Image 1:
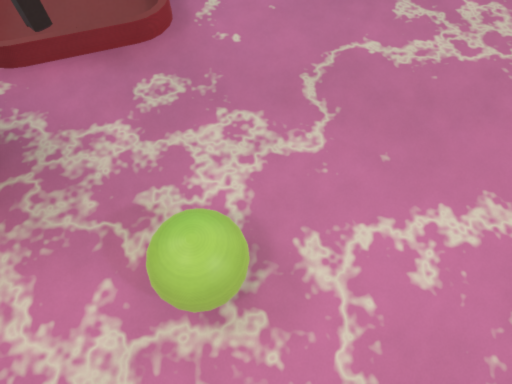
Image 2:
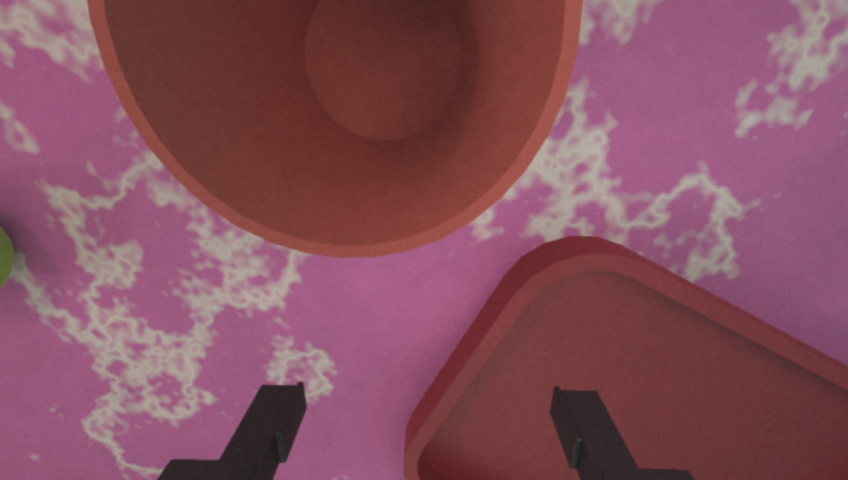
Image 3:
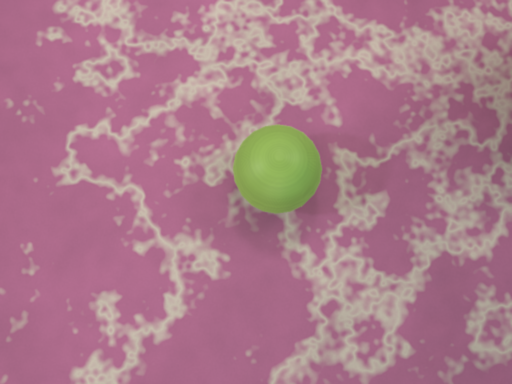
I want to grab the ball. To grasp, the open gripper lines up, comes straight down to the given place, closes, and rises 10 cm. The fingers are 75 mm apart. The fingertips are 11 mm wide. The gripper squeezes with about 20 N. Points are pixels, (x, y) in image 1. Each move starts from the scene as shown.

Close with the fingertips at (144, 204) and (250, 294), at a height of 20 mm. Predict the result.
It's held firmly, and lifts cleanly.

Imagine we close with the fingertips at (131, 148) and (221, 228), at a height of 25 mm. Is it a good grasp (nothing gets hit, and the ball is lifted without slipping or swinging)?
No

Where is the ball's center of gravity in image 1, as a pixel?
(199, 258)

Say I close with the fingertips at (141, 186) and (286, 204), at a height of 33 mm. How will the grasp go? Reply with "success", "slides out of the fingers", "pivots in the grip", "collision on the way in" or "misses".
misses

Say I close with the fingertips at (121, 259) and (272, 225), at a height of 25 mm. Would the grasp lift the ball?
Yes
